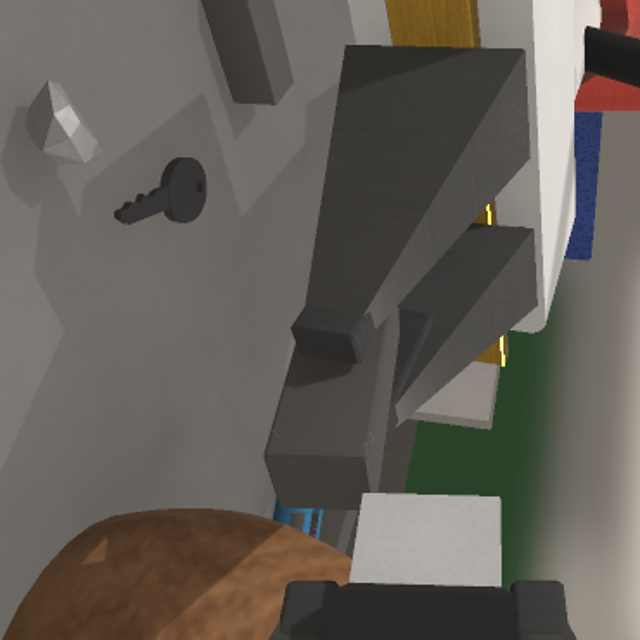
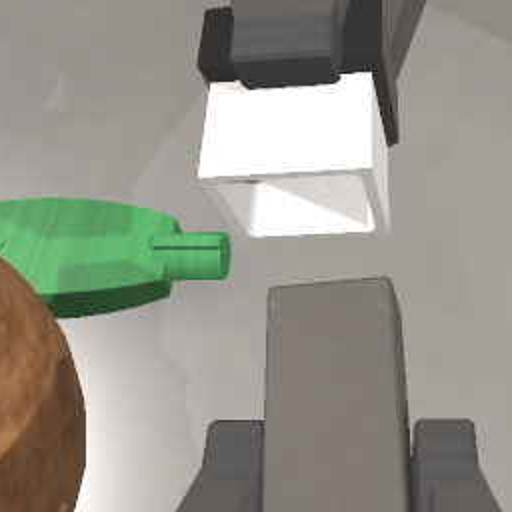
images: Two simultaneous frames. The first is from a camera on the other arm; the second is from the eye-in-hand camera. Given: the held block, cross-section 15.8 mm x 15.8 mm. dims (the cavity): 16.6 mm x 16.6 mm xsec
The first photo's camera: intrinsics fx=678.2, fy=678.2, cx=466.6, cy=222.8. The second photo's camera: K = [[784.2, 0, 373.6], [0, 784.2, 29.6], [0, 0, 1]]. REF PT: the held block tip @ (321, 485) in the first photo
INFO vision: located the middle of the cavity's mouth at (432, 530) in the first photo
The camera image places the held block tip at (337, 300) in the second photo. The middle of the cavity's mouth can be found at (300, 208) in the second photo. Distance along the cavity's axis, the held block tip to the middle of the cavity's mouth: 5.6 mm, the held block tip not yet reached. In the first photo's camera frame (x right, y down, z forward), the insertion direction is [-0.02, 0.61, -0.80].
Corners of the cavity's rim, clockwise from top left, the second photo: (213, 182), (360, 174), (376, 230), (249, 237)
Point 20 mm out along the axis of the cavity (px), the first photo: (439, 419)
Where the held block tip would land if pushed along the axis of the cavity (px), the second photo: (338, 258)
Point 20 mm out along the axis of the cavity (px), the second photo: (290, 388)
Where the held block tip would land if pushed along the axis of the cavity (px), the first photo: (314, 520)
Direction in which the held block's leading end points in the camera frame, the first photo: [-0.03, 0.64, -0.77]
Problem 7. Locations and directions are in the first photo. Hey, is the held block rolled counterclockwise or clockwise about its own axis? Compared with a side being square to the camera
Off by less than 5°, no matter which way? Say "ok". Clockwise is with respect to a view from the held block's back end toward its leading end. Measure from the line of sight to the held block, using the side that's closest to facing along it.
Clockwise
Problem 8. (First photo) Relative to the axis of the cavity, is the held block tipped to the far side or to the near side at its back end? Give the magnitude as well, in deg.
Near side, 2.8°
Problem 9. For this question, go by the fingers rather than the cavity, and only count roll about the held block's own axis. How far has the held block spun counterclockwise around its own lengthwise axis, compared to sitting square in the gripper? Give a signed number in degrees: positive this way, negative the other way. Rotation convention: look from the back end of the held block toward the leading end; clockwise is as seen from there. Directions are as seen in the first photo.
6.4
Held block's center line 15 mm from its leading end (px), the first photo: (338, 403)
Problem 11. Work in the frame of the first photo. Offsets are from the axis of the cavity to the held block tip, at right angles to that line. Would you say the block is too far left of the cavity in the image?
Yes
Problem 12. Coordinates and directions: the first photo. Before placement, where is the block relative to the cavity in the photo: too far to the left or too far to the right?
It's too far to the left.
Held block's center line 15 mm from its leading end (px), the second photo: (340, 424)
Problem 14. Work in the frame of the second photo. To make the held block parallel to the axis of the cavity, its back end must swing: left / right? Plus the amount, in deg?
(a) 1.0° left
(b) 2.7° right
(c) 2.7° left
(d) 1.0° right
c
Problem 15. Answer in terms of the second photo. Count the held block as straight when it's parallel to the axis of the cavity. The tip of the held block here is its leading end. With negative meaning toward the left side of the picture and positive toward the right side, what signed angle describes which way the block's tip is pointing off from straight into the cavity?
-2.7°
